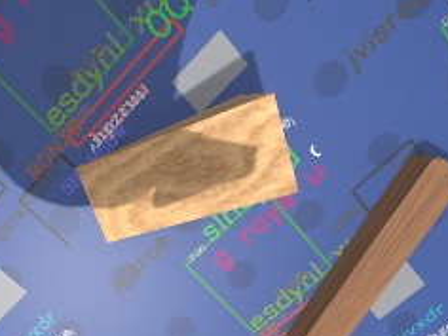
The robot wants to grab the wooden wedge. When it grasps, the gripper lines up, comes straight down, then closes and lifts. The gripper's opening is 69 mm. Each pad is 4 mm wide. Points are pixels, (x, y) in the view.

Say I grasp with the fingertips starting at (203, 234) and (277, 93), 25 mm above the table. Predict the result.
It slips out as the fingers close.
